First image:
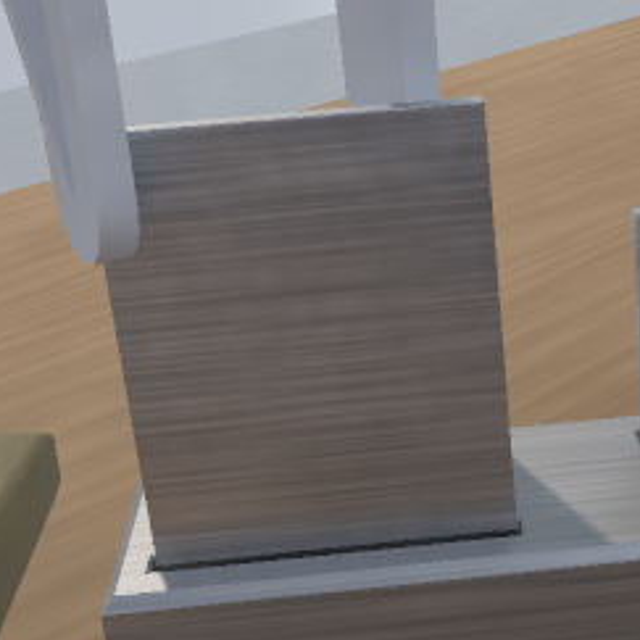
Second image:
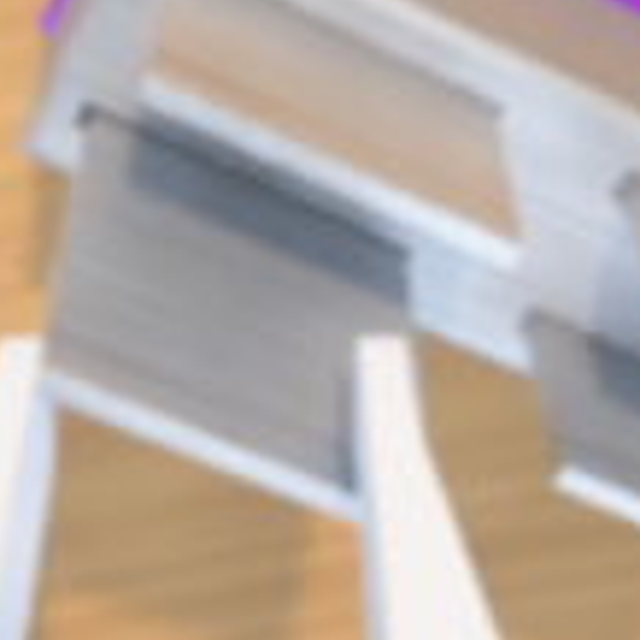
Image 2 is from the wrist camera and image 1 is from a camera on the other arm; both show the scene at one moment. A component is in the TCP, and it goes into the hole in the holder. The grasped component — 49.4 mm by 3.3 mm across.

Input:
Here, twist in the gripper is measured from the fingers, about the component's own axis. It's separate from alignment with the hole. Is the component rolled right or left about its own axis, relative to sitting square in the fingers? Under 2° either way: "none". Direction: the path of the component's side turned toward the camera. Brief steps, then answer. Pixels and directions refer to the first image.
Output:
Across its leading end, its midline runs from x=158, y=561 to x=516, y=524
Square in the fingers, that would run from x=169, y=599 to x=492, y=491
So it's rolled about 27° left
Answer: left
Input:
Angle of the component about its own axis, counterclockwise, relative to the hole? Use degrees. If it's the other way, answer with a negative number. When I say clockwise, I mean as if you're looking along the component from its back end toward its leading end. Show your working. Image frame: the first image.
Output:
Across its leading end, its midline runs from x=158, y=561 to x=516, y=524
Matched to the hole, that would run from x=158, y=561 to x=516, y=524
So it's rolled about 0°
Answer: 0
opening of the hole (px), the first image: x=335, y=544
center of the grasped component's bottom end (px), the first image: x=338, y=542
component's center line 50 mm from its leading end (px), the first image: x=294, y=193
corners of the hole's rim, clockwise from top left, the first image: x=153, y=556, x=516, y=519, x=518, y=533, x=149, y=571
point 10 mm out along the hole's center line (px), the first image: x=327, y=479
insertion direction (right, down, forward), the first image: [0.06, 0.92, 0.40]
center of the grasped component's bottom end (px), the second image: x=249, y=193
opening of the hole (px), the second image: x=245, y=193
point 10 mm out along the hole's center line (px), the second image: x=243, y=230
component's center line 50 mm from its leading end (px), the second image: x=239, y=408
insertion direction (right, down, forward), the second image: [0.02, -0.59, 0.81]
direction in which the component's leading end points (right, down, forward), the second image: [0.02, -0.59, 0.81]
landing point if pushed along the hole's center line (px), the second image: x=249, y=193
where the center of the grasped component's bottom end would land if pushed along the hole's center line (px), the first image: x=339, y=543
